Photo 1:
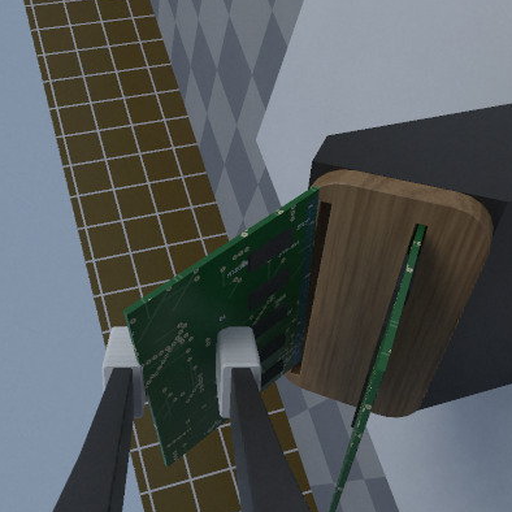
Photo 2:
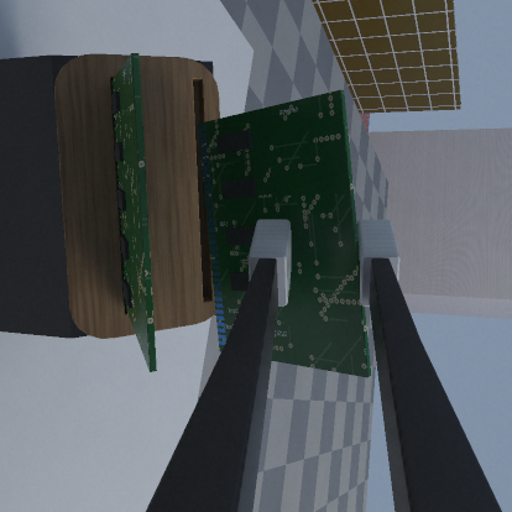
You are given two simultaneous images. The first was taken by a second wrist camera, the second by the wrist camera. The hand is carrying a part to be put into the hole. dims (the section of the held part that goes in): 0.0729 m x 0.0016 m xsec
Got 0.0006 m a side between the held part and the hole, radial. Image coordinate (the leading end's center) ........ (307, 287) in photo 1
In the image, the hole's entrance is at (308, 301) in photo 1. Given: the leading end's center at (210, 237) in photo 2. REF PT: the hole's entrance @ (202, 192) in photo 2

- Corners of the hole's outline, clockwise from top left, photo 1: (321, 203), (331, 205), (299, 375), (291, 372)
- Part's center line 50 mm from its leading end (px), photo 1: (172, 386)
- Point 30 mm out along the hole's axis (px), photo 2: (227, 200)
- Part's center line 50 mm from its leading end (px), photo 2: (333, 234)
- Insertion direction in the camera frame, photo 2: [-0.43, -0.07, 0.90]
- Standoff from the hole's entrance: 8.9 mm
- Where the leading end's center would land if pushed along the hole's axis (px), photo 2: (203, 233)
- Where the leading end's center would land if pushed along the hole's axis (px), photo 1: (315, 268)
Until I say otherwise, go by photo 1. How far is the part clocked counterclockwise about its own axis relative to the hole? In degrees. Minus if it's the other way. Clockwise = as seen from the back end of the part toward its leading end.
0
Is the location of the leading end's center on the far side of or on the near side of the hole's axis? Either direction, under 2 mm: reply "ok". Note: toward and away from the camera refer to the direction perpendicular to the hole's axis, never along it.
Near side
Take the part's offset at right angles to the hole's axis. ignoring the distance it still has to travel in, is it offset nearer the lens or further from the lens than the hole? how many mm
nearer the lens, 13.6 mm
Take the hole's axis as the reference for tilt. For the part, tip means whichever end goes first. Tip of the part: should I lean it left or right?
Left.
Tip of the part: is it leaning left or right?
Right.
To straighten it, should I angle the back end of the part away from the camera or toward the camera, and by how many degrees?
Toward the camera, 12 degrees
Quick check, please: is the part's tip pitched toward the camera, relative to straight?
Yes
